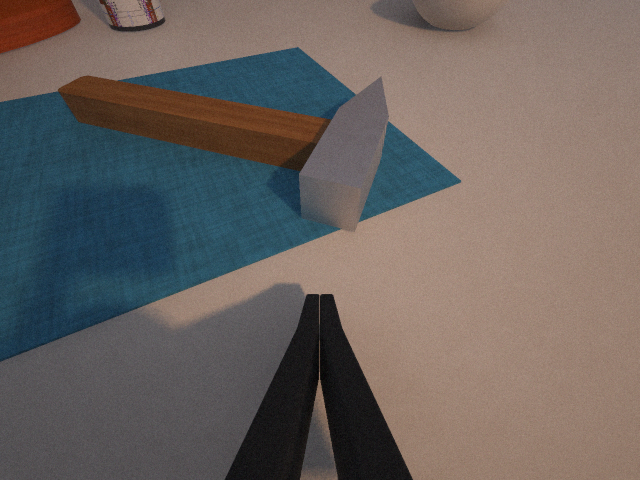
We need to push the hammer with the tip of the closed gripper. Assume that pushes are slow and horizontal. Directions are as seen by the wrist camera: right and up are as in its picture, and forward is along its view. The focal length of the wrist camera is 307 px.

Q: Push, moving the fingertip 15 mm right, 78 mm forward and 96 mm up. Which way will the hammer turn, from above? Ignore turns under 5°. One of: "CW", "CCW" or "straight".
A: CCW
